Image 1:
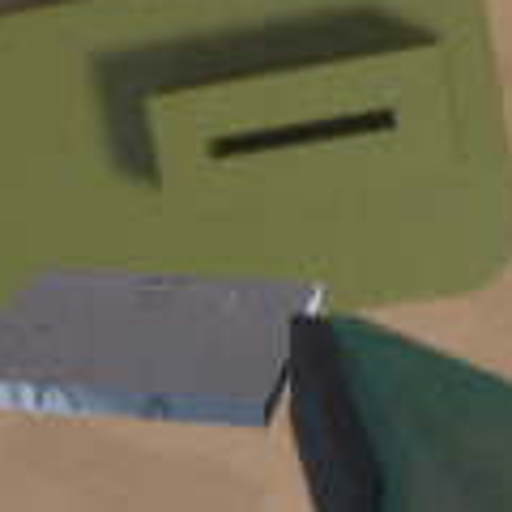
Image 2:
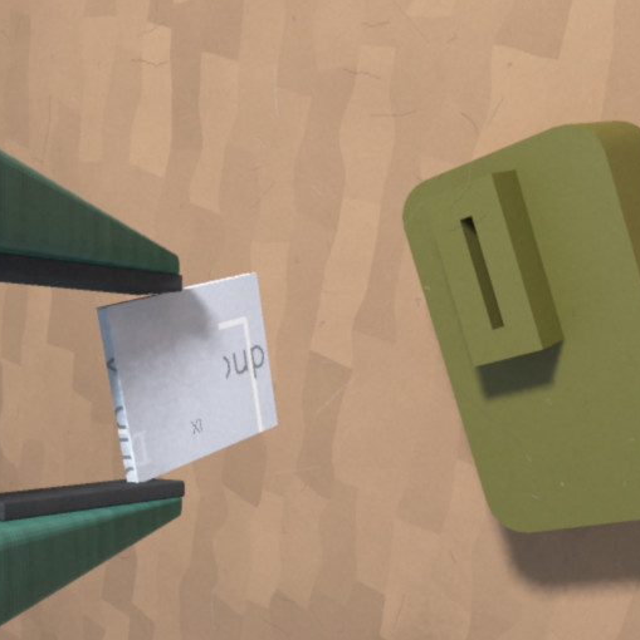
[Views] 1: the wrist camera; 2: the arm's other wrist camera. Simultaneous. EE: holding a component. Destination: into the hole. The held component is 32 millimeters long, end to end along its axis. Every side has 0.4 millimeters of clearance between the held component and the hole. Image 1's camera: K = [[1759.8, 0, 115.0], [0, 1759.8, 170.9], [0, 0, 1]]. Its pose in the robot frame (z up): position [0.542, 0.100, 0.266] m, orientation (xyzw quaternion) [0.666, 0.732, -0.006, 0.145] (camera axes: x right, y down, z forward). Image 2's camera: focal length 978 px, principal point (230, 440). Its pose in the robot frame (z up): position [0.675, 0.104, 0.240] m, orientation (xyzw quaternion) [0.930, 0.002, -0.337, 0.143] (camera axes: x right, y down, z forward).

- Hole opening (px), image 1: (300, 134)
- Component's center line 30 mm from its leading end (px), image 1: (101, 393)
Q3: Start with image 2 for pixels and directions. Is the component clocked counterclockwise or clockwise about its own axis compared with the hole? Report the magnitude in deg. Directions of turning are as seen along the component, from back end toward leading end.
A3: Clockwise, 12°
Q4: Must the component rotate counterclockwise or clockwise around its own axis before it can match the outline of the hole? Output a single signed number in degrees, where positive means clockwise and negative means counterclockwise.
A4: -12
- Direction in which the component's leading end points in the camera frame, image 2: [0.63, -0.26, 0.73]
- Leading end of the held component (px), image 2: (262, 350)
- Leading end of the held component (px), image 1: (180, 286)
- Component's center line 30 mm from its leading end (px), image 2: (127, 394)
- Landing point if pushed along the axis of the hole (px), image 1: (292, 135)
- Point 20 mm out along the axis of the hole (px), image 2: (438, 287)
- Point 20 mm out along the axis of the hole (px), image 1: (279, 161)
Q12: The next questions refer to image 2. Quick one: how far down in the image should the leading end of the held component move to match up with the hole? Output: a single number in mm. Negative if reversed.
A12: -1.0
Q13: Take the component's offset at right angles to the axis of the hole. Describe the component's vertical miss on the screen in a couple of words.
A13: Too far down
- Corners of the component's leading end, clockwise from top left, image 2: (246, 273), (257, 272), (278, 424), (268, 424)
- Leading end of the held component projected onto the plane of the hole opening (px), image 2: (483, 277)
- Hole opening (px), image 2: (482, 273)
